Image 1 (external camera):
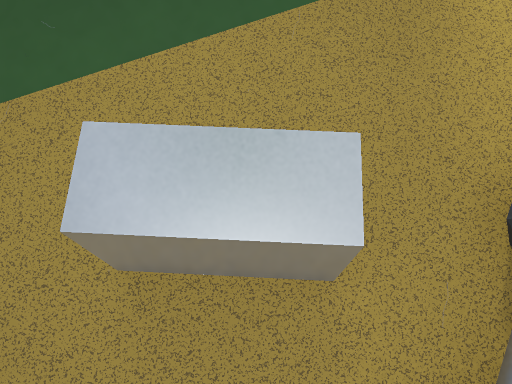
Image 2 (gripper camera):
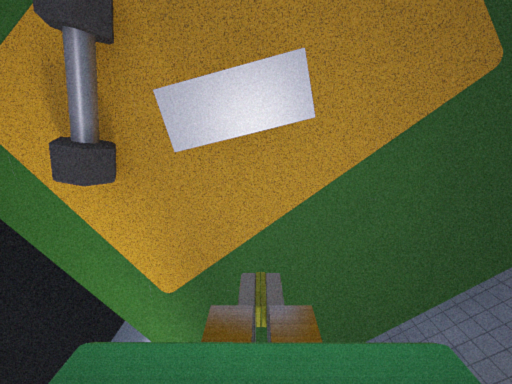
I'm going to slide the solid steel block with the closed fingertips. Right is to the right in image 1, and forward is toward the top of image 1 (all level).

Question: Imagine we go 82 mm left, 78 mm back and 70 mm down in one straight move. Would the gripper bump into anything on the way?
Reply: No.
